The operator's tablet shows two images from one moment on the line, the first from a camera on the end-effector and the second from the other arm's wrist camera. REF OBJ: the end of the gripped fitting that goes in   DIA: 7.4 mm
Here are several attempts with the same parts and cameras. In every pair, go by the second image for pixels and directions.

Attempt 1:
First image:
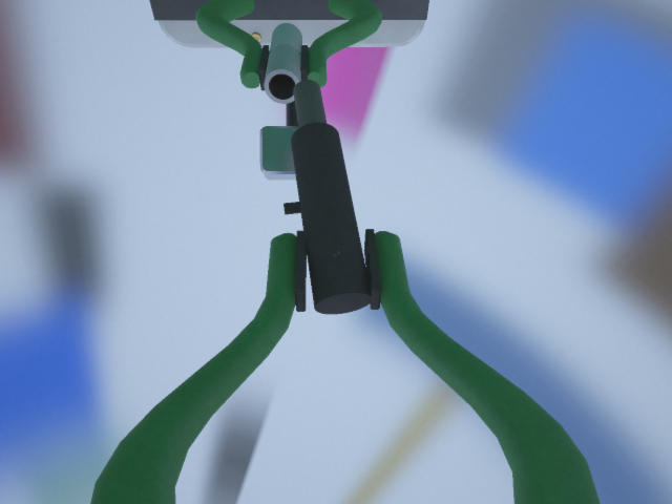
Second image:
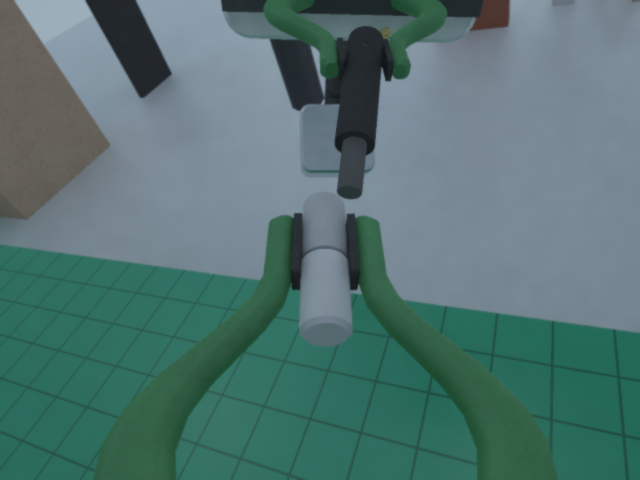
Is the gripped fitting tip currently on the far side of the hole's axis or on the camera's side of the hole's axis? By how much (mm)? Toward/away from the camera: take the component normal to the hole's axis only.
5.7 mm to the far side
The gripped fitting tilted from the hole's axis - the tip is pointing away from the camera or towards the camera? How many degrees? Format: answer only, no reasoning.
18 degrees away
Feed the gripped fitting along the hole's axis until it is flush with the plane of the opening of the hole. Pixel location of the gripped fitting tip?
x=351, y=222
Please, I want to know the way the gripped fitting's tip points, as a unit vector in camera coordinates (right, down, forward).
[-0.11, 0.89, -0.44]

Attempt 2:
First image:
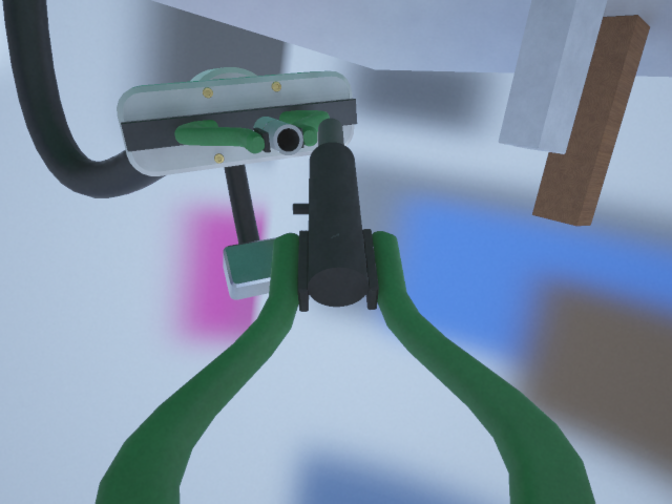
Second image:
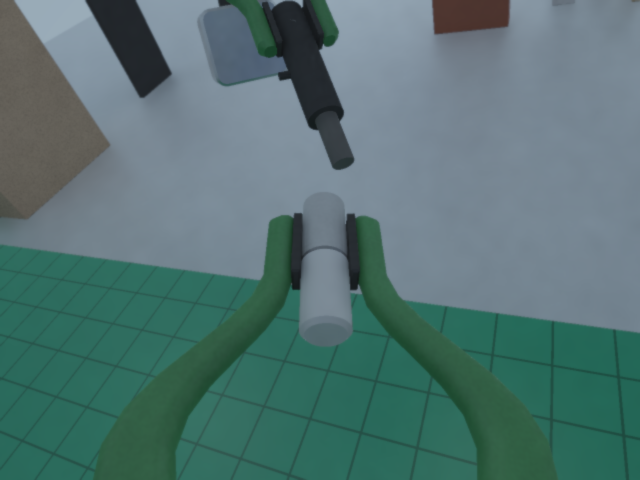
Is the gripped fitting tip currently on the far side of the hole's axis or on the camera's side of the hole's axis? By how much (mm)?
6.2 mm to the far side
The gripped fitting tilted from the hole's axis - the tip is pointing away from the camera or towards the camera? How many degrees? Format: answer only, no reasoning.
26 degrees away
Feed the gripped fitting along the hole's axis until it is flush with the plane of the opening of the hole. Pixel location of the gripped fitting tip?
x=348, y=224
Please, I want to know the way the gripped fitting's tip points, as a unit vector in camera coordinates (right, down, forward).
[0.32, 0.90, -0.31]
